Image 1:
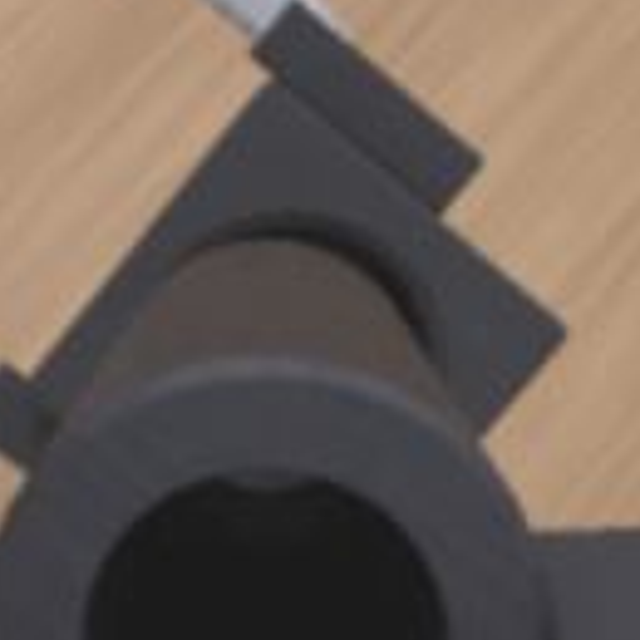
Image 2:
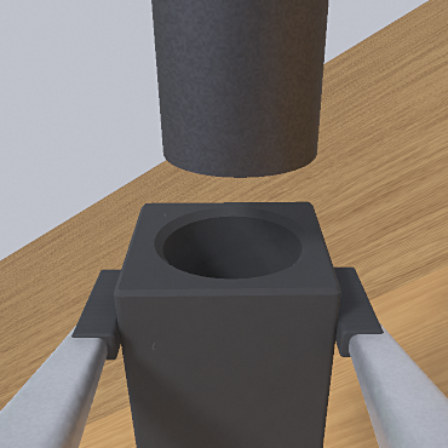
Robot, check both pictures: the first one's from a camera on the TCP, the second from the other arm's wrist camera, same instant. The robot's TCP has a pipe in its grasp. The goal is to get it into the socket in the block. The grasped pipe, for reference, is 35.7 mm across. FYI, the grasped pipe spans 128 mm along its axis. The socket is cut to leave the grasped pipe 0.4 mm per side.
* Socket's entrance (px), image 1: (291, 370)
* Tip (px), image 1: (267, 394)
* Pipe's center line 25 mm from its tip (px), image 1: (267, 423)
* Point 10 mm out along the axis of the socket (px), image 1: (292, 380)
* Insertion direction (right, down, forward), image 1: [-0.02, -0.23, 0.97]
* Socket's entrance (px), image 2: (232, 238)
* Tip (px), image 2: (240, 150)
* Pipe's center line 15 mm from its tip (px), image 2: (240, 82)
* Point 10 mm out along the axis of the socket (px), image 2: (232, 203)
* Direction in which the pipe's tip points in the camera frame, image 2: [0.00, 0.85, 0.53]
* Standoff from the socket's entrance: 24.3 mm
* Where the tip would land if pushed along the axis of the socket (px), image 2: (240, 242)
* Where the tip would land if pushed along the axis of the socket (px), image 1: (267, 371)
